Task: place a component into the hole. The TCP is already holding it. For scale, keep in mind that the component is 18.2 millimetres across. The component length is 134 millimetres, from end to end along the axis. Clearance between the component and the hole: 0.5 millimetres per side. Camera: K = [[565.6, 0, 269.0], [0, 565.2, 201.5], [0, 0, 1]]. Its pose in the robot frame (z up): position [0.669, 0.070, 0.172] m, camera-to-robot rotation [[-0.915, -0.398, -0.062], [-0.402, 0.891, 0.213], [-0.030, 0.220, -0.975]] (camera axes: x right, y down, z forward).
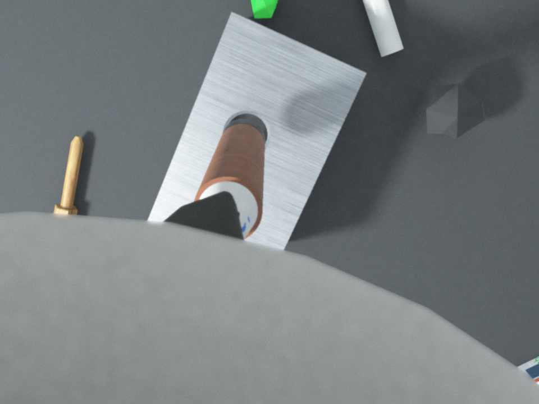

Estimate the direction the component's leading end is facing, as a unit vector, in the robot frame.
[0.06, -0.06, -1.00]
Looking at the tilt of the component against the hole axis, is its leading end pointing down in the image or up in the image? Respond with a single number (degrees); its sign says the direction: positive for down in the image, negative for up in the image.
-5
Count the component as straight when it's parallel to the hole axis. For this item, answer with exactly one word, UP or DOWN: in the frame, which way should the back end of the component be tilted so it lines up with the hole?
UP
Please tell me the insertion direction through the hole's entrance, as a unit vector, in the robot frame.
[0.00, 0.00, -1.00]
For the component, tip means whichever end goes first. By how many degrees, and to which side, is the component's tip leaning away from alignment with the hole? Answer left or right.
2 degrees, left
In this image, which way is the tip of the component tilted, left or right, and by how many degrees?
Left, 2 degrees
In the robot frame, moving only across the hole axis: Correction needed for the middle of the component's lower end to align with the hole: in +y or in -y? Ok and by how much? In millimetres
+y, 0.3 mm
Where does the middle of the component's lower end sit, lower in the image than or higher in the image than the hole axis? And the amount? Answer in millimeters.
higher, 0.2 mm
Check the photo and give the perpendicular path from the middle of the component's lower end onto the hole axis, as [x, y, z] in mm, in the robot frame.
[0.2, 0.3, 0.0]
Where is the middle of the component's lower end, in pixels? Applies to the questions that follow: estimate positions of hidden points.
(243,139)
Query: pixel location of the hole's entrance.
(246,134)
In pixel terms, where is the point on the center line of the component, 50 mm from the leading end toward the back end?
(237,168)
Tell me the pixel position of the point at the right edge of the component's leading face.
(262,139)
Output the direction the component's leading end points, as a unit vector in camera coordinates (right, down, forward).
[0.00, -0.30, 0.95]
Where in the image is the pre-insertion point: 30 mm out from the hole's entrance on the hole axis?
(241,142)
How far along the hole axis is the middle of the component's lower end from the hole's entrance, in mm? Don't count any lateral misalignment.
Hard to tell from nearly end-on: roughly 15 to 42 mm. A look from the side would settle it.
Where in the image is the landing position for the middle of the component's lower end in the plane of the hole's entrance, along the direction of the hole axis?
(247,134)
